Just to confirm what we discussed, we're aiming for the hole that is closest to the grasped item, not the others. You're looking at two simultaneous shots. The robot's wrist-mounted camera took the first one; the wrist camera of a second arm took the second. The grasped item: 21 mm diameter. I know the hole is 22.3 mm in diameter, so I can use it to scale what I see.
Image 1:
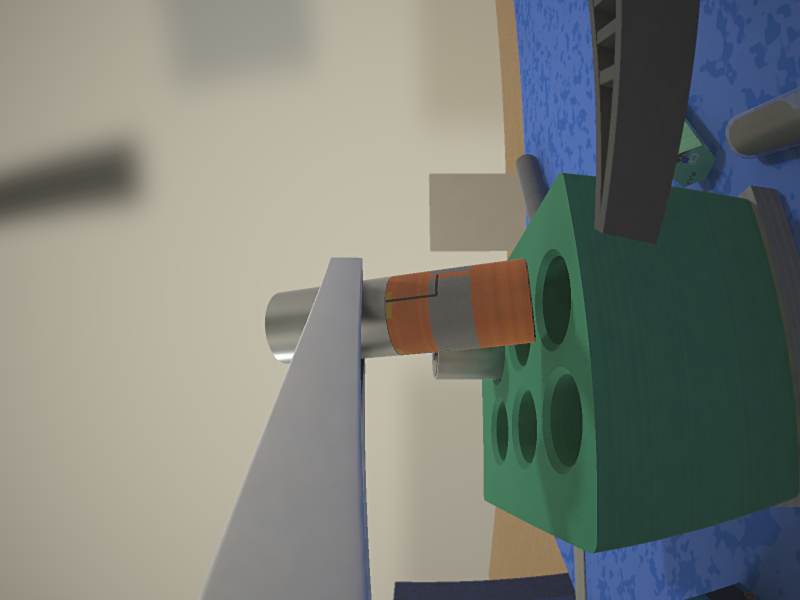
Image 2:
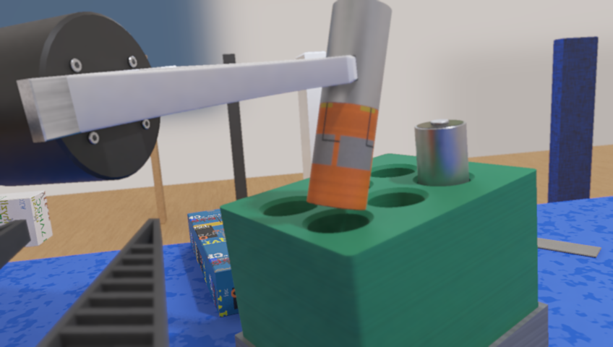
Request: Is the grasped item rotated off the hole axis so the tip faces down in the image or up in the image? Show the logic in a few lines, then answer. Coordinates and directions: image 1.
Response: Tip at (531, 300)
50 mm back along its center line: (345, 321)
If it were straight, that would be at (327, 296)
The difference has a component of 25.9 px down in the image
At about 3.89 px/mm, that's 25.9 / 3.89 = 6.7 mm
Its back end leans asin(6.7 / 50) = 8° that way, so its tip points up in the image
=> up
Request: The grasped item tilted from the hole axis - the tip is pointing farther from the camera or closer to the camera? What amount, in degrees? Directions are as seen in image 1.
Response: closer, 18 degrees
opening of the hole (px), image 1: (551, 300)
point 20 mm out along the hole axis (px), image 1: (473, 299)
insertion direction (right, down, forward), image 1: [1.00, 0.02, 0.03]
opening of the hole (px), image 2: (337, 219)
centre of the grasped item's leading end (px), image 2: (336, 205)
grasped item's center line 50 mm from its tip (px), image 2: (354, 64)
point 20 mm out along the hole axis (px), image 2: (331, 165)
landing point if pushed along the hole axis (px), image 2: (337, 219)
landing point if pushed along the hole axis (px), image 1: (551, 300)
